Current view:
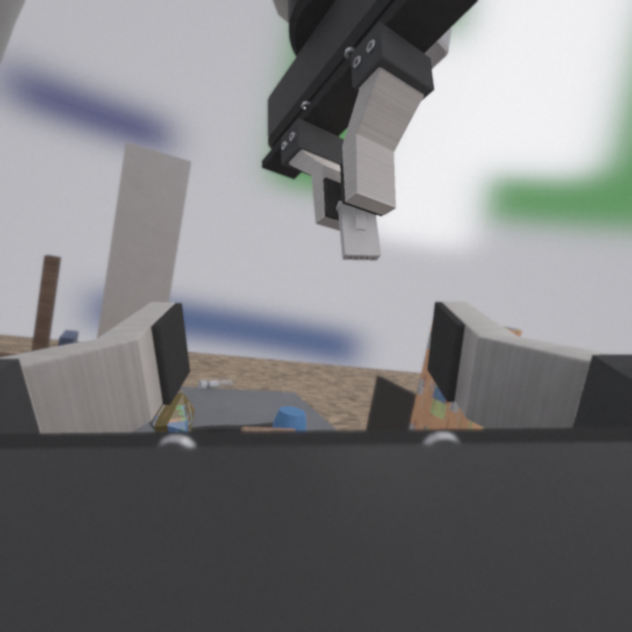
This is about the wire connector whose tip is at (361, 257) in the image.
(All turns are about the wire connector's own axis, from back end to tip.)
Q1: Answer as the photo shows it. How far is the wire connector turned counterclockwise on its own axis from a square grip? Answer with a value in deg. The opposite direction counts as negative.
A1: 23

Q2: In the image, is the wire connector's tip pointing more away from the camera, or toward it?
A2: toward
